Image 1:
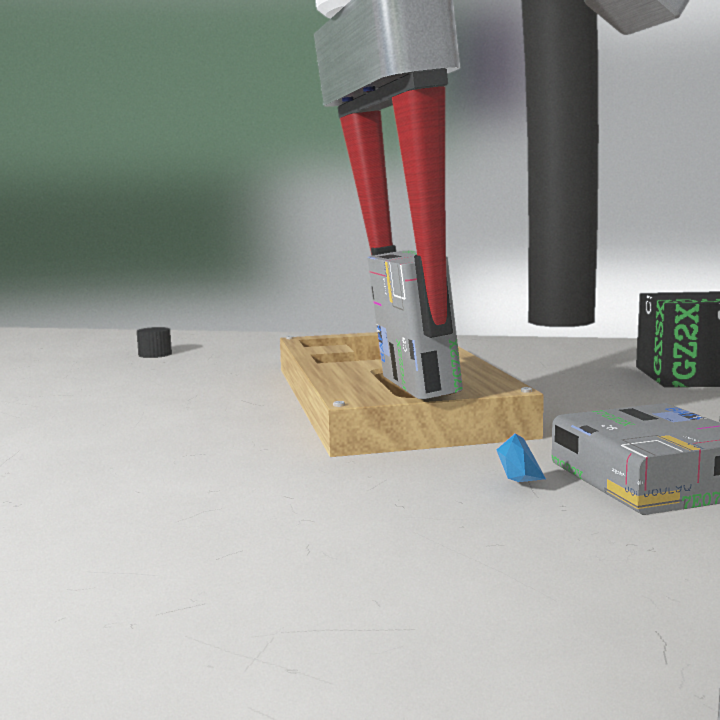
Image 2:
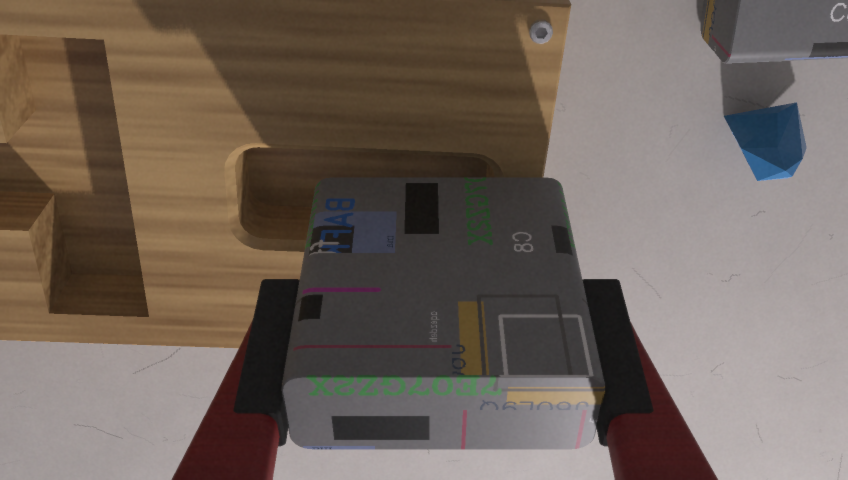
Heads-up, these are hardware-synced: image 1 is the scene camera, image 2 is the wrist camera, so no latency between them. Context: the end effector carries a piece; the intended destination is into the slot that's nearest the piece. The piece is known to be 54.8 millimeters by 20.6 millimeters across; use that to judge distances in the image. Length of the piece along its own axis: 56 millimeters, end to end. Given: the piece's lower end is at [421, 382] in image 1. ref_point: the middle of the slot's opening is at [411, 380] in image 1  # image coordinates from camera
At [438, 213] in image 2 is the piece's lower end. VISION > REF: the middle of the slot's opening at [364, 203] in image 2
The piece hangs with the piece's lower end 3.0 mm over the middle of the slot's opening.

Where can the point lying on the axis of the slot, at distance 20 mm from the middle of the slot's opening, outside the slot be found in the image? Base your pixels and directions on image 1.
[410, 338]
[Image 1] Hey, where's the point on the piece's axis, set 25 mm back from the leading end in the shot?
[414, 327]
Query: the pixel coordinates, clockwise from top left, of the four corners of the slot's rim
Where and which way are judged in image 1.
[371, 369], [419, 366], [455, 393], [401, 397]
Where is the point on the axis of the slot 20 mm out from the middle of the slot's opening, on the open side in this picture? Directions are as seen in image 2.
[360, 253]
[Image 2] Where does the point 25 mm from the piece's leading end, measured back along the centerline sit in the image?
[440, 290]
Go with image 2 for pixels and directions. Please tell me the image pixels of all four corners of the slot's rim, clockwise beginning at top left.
[231, 150], [497, 162], [486, 252], [238, 242]
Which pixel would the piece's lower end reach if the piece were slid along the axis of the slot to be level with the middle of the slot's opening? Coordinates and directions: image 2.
[438, 206]
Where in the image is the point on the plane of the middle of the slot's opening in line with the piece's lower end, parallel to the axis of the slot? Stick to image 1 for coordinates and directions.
[421, 389]
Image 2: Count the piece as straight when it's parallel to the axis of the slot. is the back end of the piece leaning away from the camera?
yes
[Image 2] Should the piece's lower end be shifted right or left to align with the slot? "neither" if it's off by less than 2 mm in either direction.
Left
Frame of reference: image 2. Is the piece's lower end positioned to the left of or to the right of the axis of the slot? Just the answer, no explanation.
Right
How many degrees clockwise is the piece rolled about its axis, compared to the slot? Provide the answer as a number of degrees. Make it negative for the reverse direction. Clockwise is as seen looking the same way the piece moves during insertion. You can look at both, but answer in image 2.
-3.5
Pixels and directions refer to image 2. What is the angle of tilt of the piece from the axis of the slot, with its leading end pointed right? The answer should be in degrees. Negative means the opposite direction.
0.7
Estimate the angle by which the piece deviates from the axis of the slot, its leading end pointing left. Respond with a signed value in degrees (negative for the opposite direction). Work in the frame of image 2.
-0.7
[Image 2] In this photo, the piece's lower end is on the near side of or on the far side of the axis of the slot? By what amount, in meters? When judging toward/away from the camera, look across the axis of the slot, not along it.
0.0005 m to the far side
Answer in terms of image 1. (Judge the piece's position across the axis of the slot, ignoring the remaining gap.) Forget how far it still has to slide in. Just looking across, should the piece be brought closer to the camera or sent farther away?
farther away
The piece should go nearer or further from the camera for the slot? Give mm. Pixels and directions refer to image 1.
Further, 16.2 mm.
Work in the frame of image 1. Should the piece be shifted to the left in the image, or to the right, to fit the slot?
It should be shifted to the left.
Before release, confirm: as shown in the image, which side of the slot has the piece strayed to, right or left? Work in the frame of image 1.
Right
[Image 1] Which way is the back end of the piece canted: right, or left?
It's canted left.
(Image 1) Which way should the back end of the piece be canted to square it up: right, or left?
It should be canted right.
